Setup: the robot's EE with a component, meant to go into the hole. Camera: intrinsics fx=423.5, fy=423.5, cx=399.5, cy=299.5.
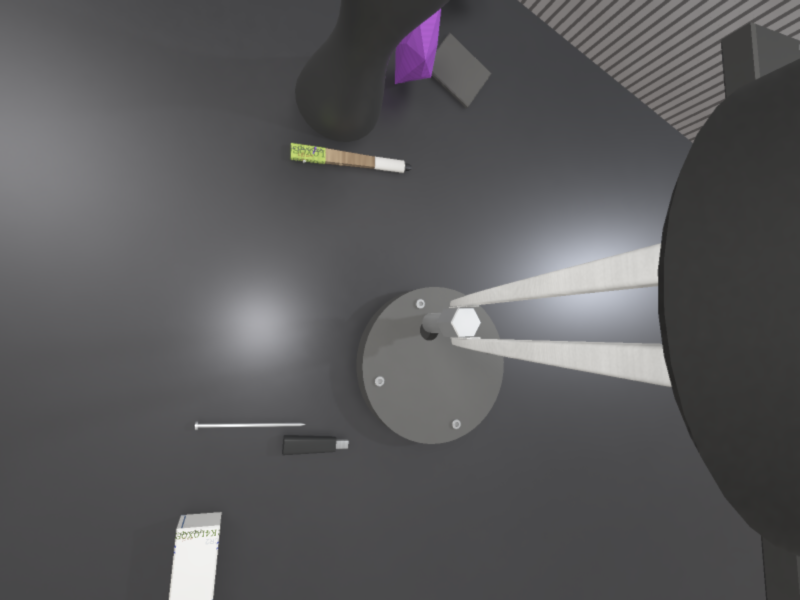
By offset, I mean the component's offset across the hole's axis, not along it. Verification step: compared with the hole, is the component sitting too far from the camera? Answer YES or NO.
YES

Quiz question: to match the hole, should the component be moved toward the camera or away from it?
Toward it

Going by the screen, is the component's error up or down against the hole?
The error is up on the screen.

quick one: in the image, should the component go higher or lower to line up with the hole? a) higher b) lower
b
